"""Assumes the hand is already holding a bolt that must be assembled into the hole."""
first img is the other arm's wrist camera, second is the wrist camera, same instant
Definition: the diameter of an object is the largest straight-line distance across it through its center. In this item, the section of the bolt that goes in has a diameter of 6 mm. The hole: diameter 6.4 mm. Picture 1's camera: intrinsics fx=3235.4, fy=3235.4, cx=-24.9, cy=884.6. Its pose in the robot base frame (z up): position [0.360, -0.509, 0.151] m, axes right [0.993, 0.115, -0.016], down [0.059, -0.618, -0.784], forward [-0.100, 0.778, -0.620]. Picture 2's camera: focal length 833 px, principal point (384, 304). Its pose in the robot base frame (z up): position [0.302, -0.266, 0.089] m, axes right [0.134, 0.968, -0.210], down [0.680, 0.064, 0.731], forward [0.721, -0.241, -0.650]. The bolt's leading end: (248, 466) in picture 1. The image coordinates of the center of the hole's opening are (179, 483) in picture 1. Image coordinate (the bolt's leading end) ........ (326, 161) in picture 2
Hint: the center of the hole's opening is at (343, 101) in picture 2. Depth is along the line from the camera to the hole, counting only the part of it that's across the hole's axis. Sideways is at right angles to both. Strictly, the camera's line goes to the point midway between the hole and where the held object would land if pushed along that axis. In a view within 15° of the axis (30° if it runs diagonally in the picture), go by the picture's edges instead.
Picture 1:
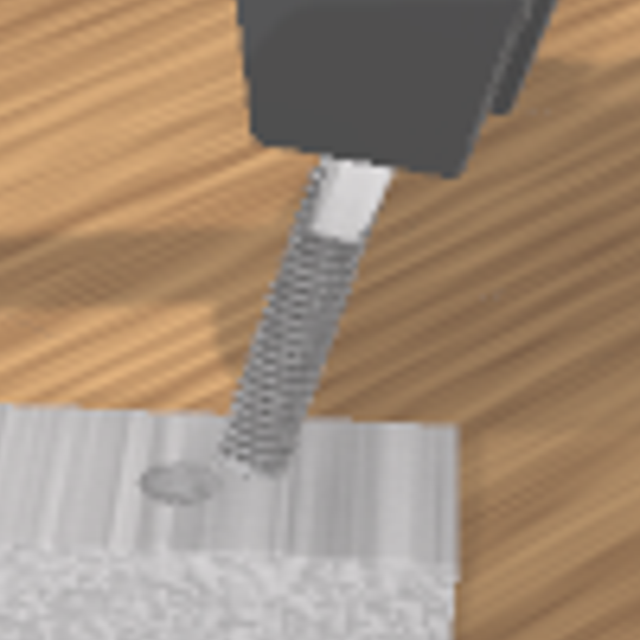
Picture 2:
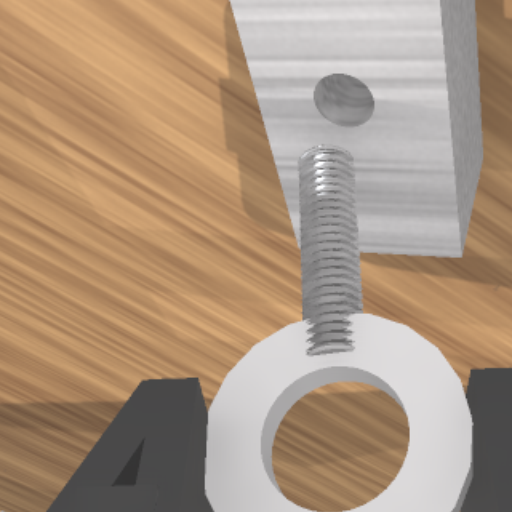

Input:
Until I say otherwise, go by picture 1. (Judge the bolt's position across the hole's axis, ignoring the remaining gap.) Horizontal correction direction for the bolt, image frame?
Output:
left

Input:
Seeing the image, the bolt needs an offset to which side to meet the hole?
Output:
The left

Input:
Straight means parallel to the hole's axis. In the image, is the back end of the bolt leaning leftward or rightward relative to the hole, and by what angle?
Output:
Rightward, 16.4°

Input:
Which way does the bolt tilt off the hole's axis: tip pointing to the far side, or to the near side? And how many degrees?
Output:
13.4° to the near side

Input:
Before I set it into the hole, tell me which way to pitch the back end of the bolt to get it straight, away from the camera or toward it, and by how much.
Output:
Toward the camera by 13.4°

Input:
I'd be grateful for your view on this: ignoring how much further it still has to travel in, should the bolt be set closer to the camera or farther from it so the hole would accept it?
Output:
farther

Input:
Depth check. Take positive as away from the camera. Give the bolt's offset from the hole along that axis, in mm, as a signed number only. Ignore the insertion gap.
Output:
-2
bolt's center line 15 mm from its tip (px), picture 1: (313, 281)
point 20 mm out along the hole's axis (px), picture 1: (186, 250)
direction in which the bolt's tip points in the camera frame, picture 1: [-0.28, 0.86, 0.42]
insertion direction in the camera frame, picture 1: [0.02, 0.78, 0.62]
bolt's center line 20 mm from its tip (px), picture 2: (333, 332)
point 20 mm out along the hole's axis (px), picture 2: (288, 233)
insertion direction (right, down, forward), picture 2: [0.21, -0.73, 0.65]
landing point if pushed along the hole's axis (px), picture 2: (333, 143)
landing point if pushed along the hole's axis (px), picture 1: (247, 500)
